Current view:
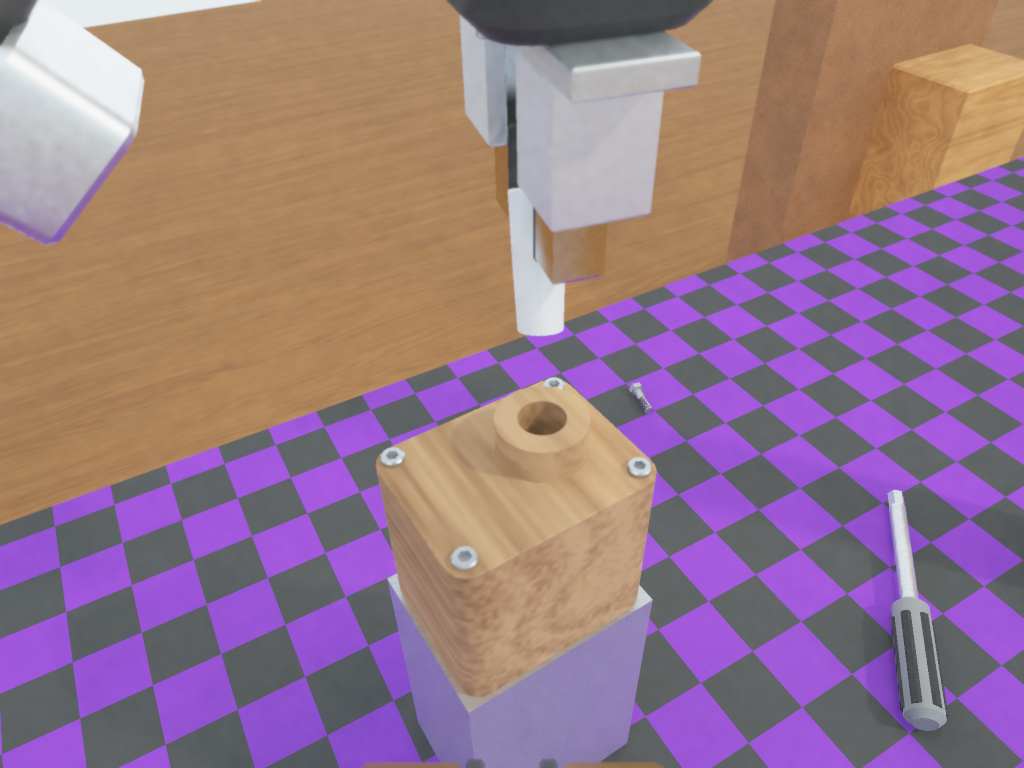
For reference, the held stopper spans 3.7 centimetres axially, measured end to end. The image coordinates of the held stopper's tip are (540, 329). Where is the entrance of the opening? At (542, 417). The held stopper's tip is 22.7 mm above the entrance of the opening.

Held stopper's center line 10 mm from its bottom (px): (539, 293)
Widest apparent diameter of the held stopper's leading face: 45 px
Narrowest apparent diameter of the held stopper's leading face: 12 px
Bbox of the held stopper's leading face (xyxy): [517, 323, 563, 335]
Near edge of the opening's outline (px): (542, 435)
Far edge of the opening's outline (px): (542, 401)
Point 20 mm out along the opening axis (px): (542, 362)
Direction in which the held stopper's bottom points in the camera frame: [0.04, 0.94, 0.34]
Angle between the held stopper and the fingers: 21°
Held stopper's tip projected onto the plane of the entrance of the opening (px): (540, 392)
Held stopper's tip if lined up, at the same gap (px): (542, 354)

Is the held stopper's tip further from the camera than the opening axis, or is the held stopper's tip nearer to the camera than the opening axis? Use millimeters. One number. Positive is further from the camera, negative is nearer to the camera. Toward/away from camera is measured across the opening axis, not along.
+10.6

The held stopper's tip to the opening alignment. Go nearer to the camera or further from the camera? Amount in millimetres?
Nearer, 10.6 mm

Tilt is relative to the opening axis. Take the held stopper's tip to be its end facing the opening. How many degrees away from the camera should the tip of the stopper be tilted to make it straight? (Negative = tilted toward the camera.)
21°

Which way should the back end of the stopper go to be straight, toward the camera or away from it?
Toward the camera, by 21°.

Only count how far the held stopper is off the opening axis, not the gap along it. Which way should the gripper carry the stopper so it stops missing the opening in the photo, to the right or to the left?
It should carry it to the right.

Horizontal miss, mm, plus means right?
-0.6 mm
